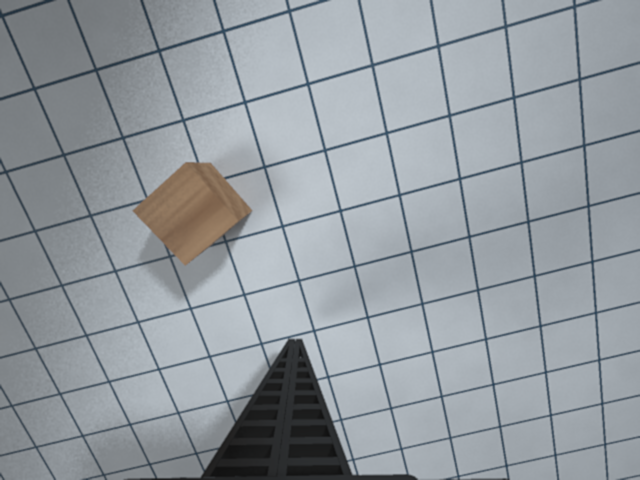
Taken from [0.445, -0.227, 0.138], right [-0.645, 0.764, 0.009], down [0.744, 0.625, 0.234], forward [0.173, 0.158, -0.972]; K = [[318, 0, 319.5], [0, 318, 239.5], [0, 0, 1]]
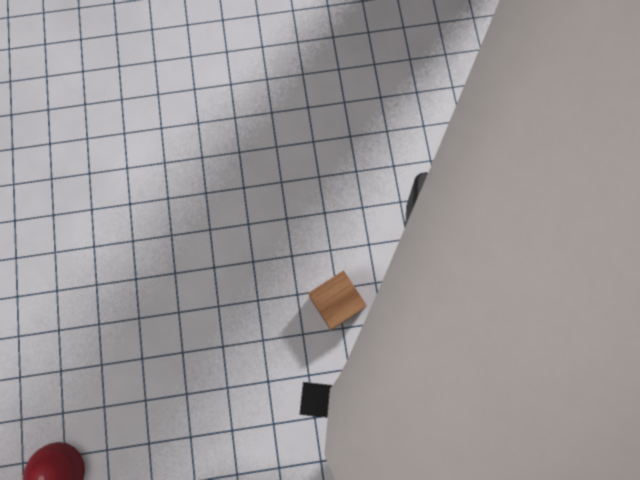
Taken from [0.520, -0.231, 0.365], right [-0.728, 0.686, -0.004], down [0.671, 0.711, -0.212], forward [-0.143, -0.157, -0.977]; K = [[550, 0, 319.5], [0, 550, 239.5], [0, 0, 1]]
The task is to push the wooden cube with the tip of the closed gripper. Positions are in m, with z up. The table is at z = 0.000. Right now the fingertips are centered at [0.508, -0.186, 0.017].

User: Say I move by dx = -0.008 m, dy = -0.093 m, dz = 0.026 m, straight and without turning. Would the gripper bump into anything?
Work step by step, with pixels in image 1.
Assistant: Path of the gripper's tip: [295, 343] to [61, 190]
Height above the table: 0.017 m to 0.043 m
Nothing is in the way.
Answer: No

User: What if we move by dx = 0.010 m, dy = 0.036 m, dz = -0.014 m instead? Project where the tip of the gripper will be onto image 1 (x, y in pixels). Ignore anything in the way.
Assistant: [342, 385]

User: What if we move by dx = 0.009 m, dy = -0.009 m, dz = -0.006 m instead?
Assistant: [267, 340]

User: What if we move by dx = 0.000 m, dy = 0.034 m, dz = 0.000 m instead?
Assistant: [355, 387]

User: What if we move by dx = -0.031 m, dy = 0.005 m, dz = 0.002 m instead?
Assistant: [352, 300]

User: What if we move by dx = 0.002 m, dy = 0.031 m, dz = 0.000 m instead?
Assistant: [347, 386]
